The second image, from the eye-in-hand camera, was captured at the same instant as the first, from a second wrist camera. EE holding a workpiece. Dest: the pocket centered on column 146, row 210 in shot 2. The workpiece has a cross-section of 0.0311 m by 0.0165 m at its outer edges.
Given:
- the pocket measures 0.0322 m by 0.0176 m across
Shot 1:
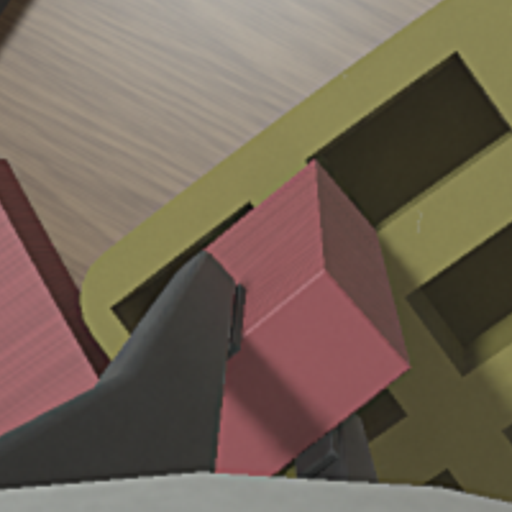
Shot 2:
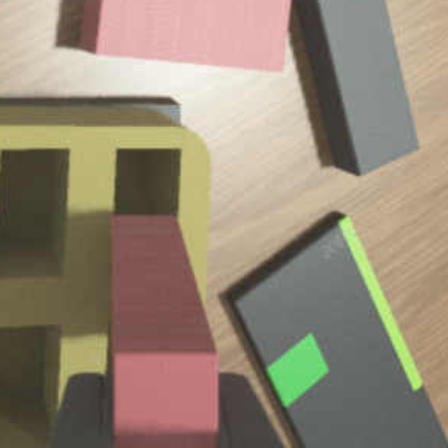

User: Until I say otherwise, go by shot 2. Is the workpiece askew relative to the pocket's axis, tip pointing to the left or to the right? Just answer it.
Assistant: right
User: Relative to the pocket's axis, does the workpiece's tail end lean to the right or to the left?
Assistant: left
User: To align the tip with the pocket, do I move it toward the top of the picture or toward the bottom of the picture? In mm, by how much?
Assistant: 15.2 mm up
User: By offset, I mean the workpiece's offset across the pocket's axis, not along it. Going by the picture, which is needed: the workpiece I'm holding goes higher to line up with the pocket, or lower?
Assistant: higher
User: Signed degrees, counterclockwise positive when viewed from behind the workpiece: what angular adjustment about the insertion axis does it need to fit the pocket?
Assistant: -3
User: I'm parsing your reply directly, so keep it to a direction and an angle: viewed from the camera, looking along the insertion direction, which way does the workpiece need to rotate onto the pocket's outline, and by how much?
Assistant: clockwise 3°
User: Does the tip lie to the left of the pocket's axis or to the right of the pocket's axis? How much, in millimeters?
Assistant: 1.8 mm left
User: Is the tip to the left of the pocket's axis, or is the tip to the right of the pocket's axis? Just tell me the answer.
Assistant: left
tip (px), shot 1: [275, 252]
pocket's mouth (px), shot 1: [207, 294]
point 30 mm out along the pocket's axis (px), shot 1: [168, 324]
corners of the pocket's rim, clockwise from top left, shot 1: [109, 308], [249, 200], [309, 281], [168, 386]
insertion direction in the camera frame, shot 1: [-0.02, -0.22, 0.98]
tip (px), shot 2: [143, 277]
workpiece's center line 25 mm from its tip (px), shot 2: [149, 326]
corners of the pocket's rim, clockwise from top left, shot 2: [116, 148], [181, 148], [176, 272], [110, 274]
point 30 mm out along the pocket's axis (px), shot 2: [182, 254]
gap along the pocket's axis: 4.4 mm
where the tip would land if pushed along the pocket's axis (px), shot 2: [139, 270]
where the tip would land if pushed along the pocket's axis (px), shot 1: [279, 249]
